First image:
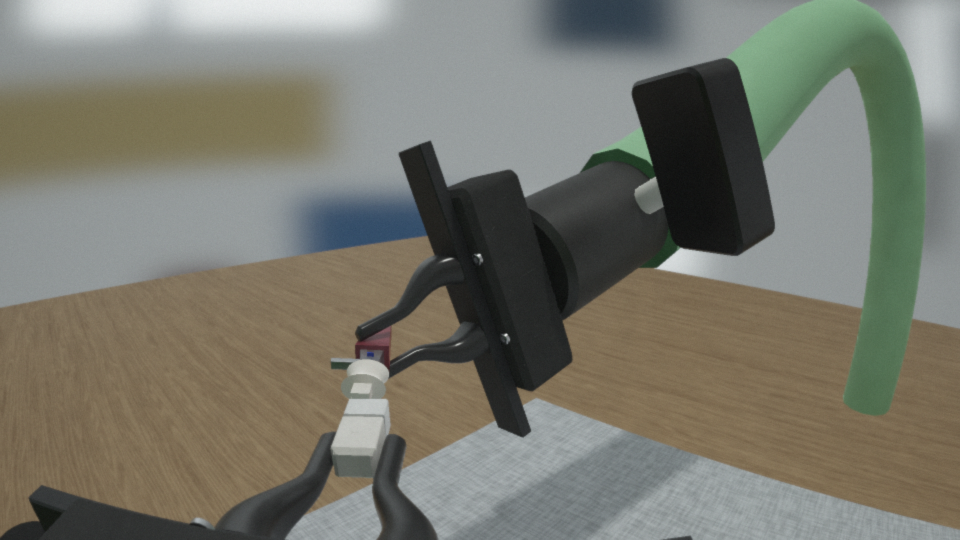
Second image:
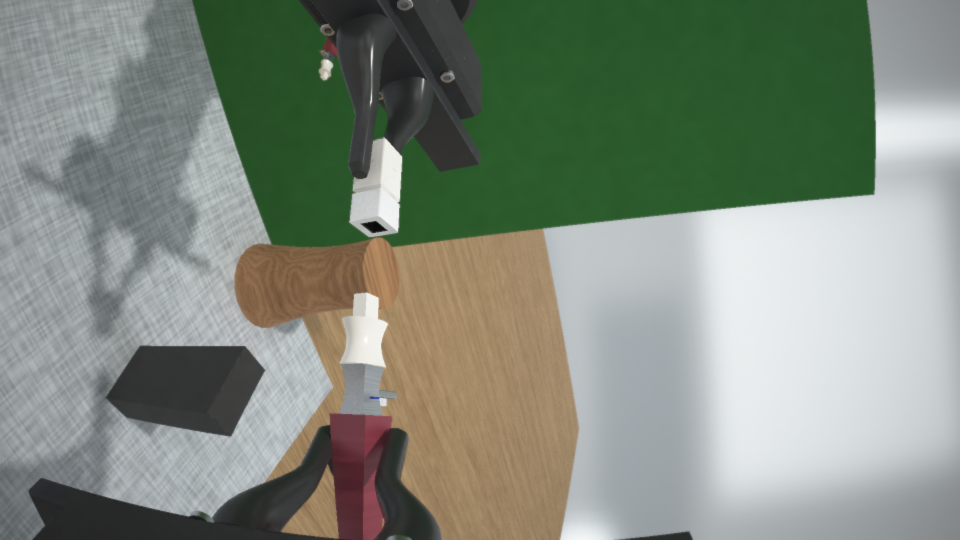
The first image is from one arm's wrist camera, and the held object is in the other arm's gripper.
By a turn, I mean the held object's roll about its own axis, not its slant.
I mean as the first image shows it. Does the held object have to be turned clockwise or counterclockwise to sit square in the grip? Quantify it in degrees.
Counterclockwise, 21°

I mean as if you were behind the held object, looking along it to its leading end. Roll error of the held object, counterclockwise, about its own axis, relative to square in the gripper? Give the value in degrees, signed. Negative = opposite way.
+21

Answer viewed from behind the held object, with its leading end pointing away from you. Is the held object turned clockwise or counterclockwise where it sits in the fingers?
Counterclockwise

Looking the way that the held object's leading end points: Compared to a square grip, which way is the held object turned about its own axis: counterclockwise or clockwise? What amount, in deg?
Counterclockwise, 21°
